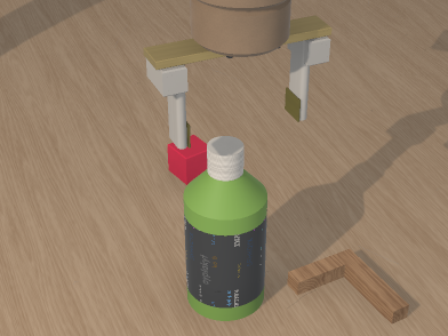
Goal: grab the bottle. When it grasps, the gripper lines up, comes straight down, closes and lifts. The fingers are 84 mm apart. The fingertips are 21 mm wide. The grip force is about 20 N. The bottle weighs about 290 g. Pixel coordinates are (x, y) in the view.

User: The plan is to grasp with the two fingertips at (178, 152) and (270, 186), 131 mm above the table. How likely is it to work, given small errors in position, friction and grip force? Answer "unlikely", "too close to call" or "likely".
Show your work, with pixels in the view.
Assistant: Way in: clear.
The fingers overlap it by 21 mm from their tips.
Width at the pads: 27 mm
Once gripped, the pads press on it head-on.
Weight: about 290 g
Center of mass: (225, 238), 2 mm horizontally from the middle of where it's gripped
The pads can hold that.
Answer: likely
